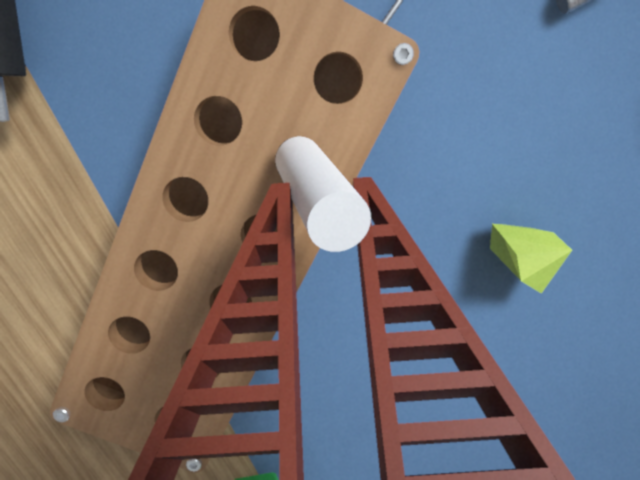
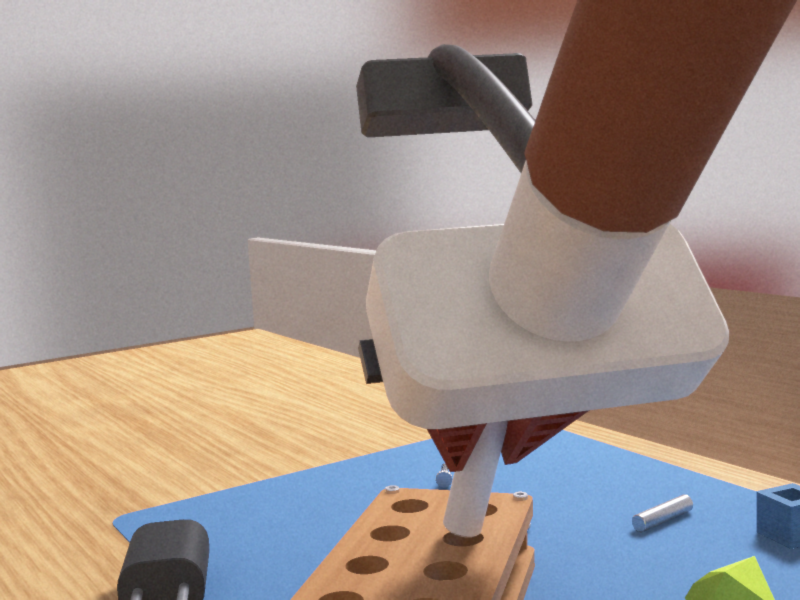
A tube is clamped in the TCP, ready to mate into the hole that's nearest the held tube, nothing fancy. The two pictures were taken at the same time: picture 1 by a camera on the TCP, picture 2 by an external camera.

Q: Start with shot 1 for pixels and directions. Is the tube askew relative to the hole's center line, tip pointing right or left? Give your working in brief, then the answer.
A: Tip at (298, 158)
50 mm back along its center line: (334, 215)
If it were straight, that would be at (290, 185)
The difference has a component of 43.8 px right
At about 3.99 px/mm, that's 43.8 / 3.99 = 11.0 mm
Its back end leans asin(11.0 / 50) = 13° that way, so its tip points left
Answer: left
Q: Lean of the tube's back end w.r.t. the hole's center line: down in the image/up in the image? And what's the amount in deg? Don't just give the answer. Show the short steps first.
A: Tip at (298, 158)
50 mm back along its center line: (334, 215)
If it were straight, that would be at (290, 185)
The difference has a component of 30.9 px down in the image
At about 3.91 px/mm, that's 30.9 / 3.91 = 7.9 mm
Its back end leans asin(7.9 / 50) = 9° that way, so its tip points up in the image
Answer: down, 9°
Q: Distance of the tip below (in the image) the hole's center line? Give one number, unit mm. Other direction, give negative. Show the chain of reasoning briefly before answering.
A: Tip at (298, 158), hole at (298, 160)
Gap along the axis ≈ 3.8 mm
Pushed straight in, it lands at (298, 157)
Its miss has a component of 3.4 px up in the image
Scale that way ≈ 2.81 px/mm
Offset = 3.4 / 2.81 = 1.2 mm
Answer: -1.2
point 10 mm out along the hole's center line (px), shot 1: (297, 164)
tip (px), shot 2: (461, 527)
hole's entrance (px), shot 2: (463, 537)
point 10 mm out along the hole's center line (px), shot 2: (462, 514)
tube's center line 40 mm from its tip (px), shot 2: (482, 439)
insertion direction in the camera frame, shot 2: [0.05, 0.99, 0.16]
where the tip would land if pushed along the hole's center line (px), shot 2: (462, 536)
